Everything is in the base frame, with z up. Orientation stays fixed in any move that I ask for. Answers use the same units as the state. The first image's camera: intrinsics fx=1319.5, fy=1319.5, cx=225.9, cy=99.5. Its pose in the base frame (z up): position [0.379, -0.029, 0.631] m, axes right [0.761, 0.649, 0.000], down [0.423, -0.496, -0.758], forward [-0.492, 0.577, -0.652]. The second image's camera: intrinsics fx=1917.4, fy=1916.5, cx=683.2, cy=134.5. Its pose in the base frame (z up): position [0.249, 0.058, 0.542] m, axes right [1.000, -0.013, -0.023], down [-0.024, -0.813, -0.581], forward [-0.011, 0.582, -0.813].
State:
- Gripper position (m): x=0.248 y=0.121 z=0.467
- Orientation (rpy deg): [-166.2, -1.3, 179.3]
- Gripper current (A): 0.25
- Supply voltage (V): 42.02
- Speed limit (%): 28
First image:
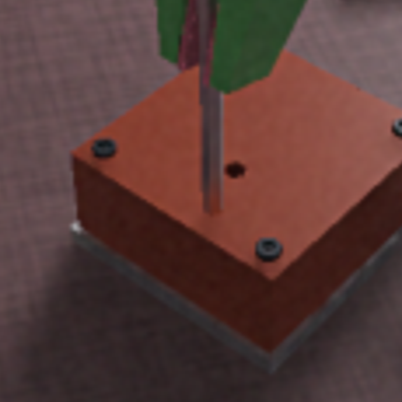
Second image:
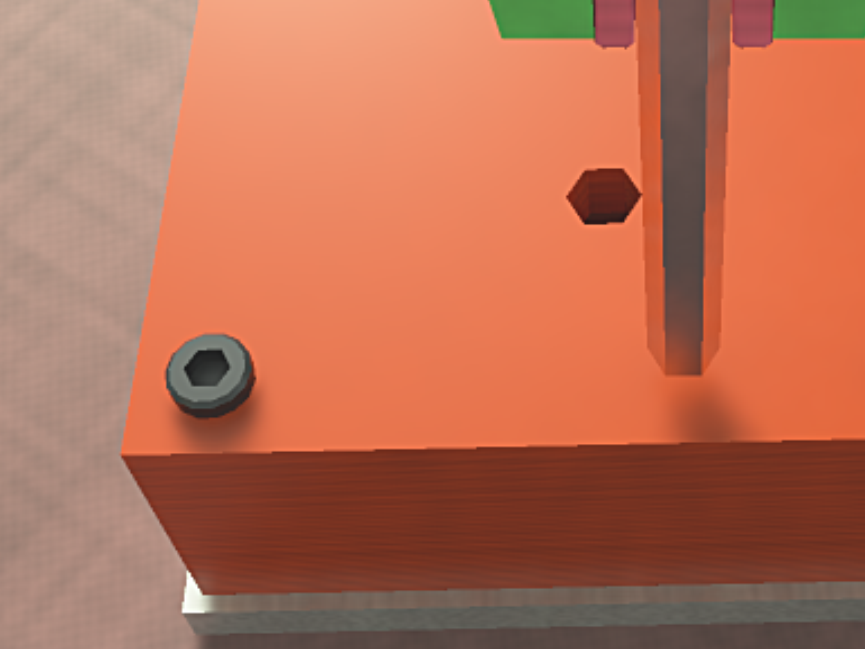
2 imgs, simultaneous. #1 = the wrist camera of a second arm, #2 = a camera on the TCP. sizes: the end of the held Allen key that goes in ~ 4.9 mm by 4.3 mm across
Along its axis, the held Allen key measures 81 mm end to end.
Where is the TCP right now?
x=0.248 y=0.121 z=0.467
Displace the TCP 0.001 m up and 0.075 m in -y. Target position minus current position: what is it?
x=0.000 y=-0.075 z=0.001
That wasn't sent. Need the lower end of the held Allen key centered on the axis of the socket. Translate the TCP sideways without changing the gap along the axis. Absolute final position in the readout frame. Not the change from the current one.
x=0.242 y=0.135 z=0.467
